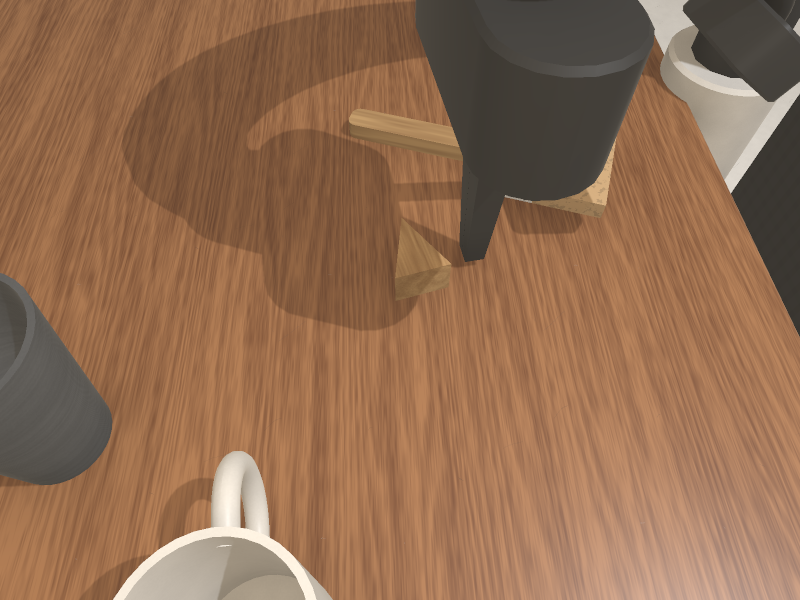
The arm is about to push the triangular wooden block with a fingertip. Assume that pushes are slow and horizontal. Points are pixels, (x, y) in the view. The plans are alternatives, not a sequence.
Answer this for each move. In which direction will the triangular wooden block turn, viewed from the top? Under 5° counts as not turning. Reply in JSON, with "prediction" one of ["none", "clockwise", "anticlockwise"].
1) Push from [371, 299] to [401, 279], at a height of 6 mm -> {"prediction": "anticlockwise"}
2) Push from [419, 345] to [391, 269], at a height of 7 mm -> {"prediction": "clockwise"}
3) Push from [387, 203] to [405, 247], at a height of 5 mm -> {"prediction": "none"}
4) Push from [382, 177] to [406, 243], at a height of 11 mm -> {"prediction": "none"}
